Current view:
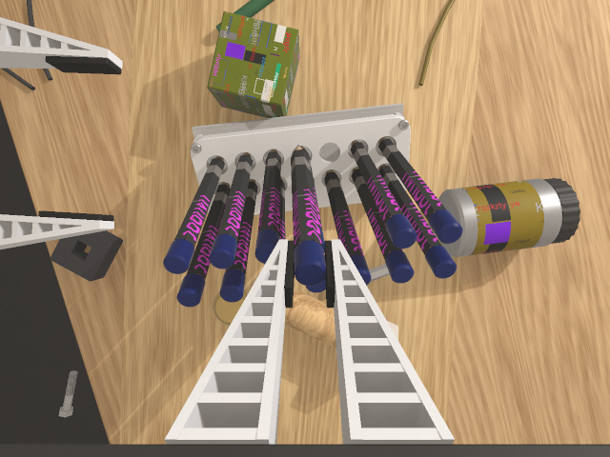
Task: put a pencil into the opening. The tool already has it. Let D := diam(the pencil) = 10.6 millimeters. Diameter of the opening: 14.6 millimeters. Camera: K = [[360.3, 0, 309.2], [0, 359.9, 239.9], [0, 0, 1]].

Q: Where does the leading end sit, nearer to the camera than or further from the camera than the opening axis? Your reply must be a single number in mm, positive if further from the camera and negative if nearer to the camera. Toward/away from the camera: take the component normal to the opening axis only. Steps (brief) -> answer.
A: Leading end at (298, 145), opening at (329, 152)
Gap along the axis ≈ 9.7 mm
Pushed straight in, it lands at (297, 141)
Its miss has a component of 18.8 px nearer to the camera
Scale that way ≈ 1.41 px/mm
Offset = 18.8 / 1.41 = 13.3 mm
Answer: -13.3
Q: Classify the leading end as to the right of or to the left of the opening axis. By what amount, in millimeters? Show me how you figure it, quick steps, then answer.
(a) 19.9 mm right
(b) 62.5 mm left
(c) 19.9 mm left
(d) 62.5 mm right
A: Leading end at (298, 145), opening at (329, 152)
Gap along the axis ≈ 9.7 mm
Pushed straight in, it lands at (297, 141)
Its miss has a component of 28.9 px to the left
Scale that way ≈ 1.45 px/mm
Offset = 28.9 / 1.45 = 19.9 mm
Answer: c
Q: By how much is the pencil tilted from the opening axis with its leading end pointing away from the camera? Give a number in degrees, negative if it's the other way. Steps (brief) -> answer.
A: Leading end at (298, 145)
50 mm back along its center line: (301, 173)
If it were straight, that would be at (301, 175)
The difference has a component of 2.2 px nearer to the camera
At about 1.73 px/mm, that's 2.2 / 1.73 = 1.3 mm
Its rear end leans asin(1.3 / 50) = 1° that way, so its leading end points further from the camera
Answer: +1
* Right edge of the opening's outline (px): (340, 150)
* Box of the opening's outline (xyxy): [319, 142, 340, 162]
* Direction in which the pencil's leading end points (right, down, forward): [-0.06, -0.52, 0.85]
